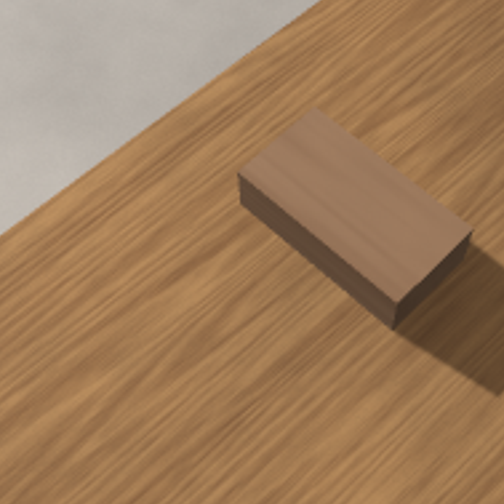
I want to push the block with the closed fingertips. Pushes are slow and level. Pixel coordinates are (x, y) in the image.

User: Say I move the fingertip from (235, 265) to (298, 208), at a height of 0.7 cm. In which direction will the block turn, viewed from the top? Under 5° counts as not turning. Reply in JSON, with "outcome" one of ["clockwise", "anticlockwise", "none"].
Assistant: {"outcome": "clockwise"}
